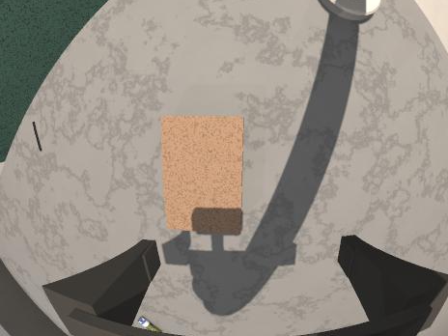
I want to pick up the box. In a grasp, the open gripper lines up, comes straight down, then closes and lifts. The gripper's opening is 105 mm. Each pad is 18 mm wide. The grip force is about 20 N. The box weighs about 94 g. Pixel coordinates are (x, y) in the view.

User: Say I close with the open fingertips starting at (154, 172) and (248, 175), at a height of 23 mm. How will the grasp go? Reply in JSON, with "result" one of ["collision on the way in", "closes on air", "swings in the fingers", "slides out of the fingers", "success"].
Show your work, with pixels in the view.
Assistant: Way in: clear.
The fingers overlap it by 13 mm from their tips.
Width at the pads: 82 mm
Once gripped, the pads press on it head-on.
Weight: about 94 g
Center of mass: (204, 173), 0 mm horizontally from the middle of where it's gripped
The pads can hold that.
Answer: {"result": "success"}
